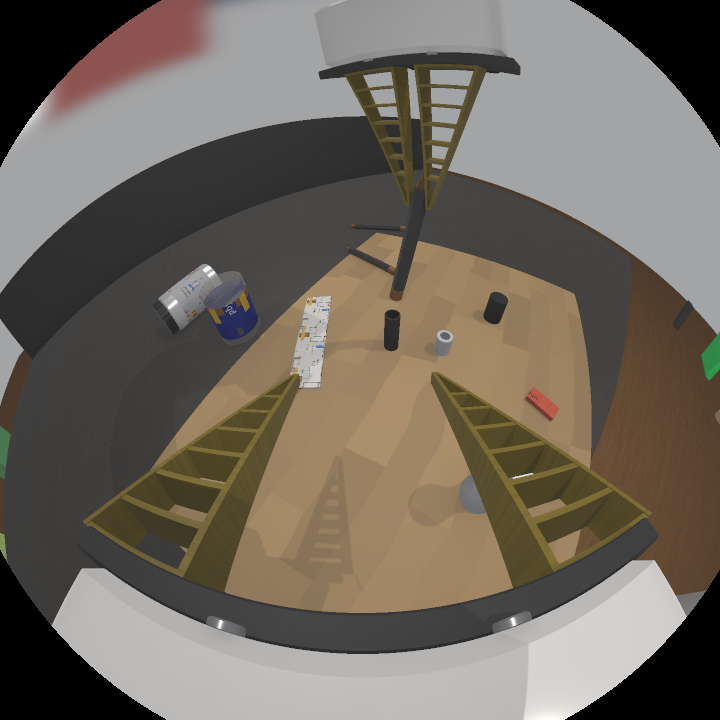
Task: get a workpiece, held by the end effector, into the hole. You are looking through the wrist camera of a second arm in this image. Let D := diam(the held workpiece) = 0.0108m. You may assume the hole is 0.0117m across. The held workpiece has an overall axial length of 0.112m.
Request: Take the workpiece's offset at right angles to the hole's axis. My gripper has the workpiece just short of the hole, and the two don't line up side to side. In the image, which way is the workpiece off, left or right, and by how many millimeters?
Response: Right, 2 mm

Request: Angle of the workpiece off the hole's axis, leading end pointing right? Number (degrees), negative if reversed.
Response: -9

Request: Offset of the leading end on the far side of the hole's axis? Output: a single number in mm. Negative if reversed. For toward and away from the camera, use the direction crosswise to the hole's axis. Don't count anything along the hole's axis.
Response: 1

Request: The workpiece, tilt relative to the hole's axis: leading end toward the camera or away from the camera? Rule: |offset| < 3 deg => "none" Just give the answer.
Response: away

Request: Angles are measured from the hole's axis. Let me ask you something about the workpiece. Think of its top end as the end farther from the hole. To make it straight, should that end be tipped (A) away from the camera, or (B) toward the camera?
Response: A
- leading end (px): x=395, y=297
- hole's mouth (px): x=392, y=314
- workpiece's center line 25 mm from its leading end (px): x=401, y=274
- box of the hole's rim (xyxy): [386, 310, 399, 318]
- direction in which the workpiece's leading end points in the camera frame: [-0.10, 0.55, 0.83]
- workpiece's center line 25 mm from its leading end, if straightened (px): x=396, y=272
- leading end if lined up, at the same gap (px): x=393, y=298
